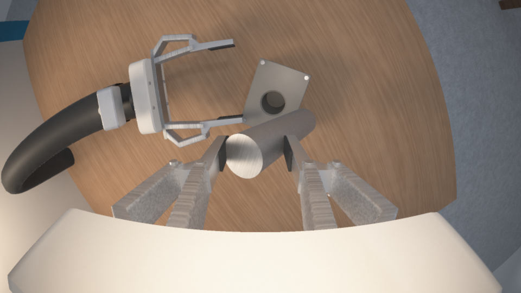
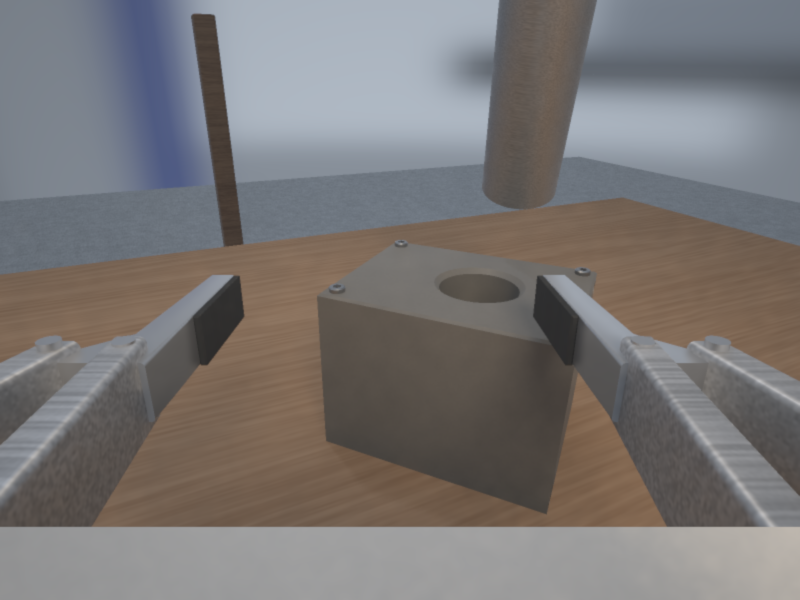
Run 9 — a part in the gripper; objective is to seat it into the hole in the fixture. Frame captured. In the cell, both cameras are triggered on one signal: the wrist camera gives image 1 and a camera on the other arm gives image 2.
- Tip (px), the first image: [303, 121]
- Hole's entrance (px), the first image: [273, 103]
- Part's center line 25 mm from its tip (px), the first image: [296, 125]
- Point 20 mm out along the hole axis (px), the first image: [271, 105]
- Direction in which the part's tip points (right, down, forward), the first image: [0.50, -0.29, 0.82]
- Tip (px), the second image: [518, 187]
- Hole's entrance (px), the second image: [479, 283]
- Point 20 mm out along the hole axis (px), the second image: [483, 234]
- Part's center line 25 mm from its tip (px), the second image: [526, 134]
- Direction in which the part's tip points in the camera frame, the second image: [0.04, 0.69, 0.73]
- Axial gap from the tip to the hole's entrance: 29.8 mm
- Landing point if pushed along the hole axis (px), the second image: [511, 252]
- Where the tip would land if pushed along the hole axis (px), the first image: [302, 116]
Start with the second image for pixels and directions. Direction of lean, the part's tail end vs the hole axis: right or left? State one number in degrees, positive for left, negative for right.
-1
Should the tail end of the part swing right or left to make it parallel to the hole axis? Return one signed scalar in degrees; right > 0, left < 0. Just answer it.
-1
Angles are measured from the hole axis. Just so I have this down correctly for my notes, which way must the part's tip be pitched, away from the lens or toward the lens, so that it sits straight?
Toward
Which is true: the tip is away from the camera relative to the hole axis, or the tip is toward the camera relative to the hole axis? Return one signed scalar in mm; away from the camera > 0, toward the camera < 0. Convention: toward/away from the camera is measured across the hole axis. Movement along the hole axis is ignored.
+40.5
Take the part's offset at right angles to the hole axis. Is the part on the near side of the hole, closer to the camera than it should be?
No
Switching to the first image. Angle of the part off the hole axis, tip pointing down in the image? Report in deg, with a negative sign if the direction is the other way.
+1
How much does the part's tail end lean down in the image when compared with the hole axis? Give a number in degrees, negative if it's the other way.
-1
